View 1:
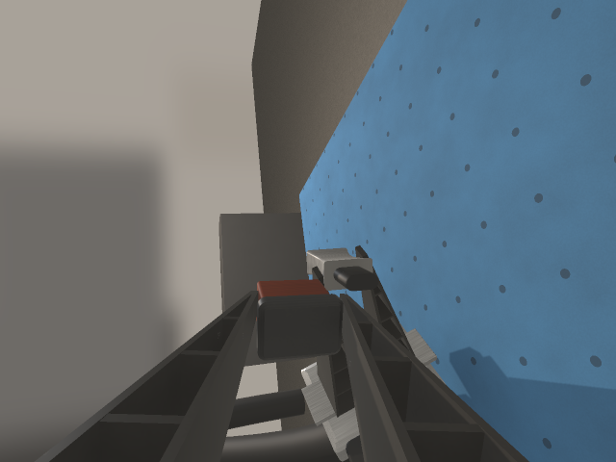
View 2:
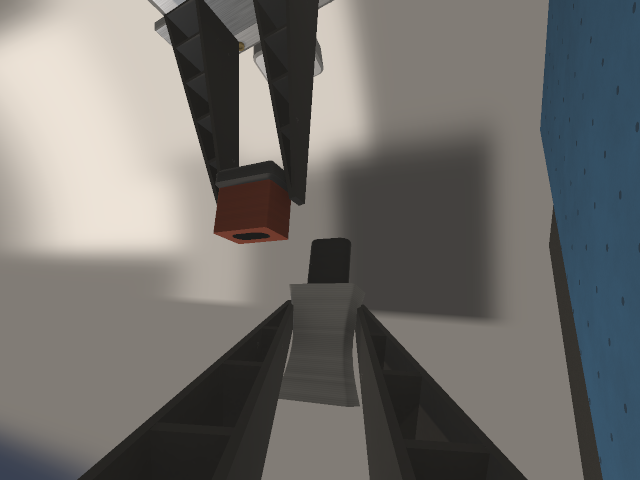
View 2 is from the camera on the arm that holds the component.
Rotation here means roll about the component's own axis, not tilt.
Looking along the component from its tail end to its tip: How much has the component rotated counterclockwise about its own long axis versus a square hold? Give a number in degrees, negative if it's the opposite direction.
+22
